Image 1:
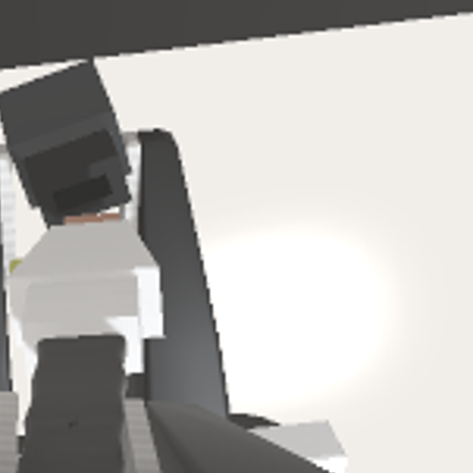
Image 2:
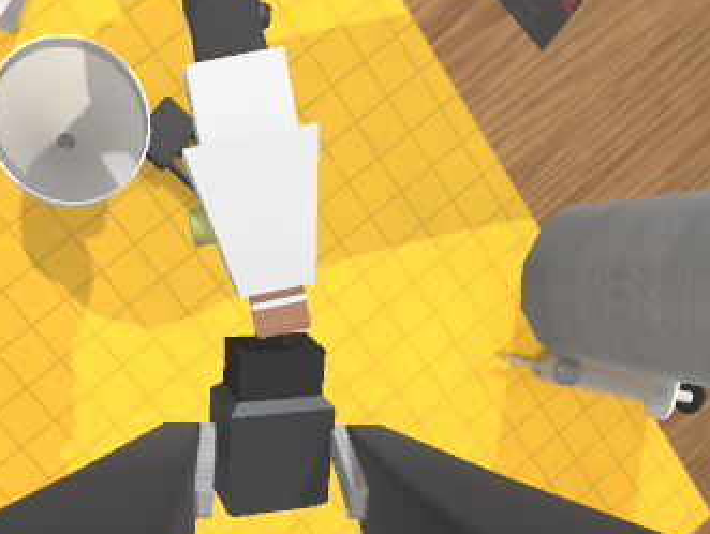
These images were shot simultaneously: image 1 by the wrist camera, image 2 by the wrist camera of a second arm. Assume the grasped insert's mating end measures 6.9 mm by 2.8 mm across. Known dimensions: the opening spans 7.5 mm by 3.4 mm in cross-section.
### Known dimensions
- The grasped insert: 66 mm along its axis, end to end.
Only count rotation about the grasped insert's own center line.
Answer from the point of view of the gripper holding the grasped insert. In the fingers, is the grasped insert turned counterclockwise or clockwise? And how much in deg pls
10° counterclockwise
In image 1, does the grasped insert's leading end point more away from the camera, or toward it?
away
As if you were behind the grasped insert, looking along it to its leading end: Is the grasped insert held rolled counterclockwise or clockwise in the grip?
counterclockwise
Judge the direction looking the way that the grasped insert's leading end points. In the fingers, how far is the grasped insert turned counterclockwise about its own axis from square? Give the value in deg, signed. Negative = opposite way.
10
